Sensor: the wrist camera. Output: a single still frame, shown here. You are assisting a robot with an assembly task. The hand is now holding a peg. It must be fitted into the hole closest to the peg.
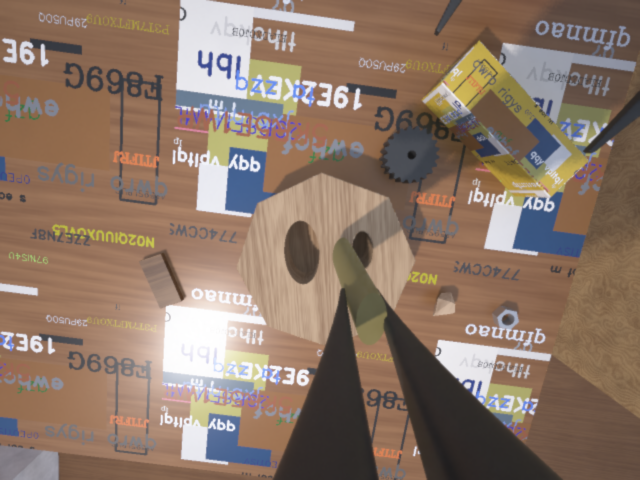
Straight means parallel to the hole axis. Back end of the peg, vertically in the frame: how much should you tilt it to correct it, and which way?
8°, up

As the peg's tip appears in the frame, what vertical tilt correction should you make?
Tip tilted down

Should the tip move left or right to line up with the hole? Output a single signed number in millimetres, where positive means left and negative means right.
-14.8

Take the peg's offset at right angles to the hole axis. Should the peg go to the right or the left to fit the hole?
It should go to the right.

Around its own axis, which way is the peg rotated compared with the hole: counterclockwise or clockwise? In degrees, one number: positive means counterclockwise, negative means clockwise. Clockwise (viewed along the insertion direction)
-3

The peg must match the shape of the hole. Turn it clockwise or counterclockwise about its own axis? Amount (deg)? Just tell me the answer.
3° counterclockwise

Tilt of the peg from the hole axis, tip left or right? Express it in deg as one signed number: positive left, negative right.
6

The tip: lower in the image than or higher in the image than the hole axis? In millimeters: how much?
2.0 mm lower

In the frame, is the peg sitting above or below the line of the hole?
Below

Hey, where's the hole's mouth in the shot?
(362, 250)

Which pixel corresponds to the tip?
(342, 255)

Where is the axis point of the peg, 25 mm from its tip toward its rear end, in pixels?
(349, 270)

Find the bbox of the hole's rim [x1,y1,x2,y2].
[352, 231, 372, 268]

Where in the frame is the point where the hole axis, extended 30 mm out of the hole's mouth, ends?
(369, 260)

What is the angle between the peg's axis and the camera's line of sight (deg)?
23

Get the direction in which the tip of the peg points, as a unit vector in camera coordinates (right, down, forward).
[-0.09, -0.31, 0.95]

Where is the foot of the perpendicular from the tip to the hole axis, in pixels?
(364, 252)

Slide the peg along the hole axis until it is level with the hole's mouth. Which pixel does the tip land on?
(341, 253)
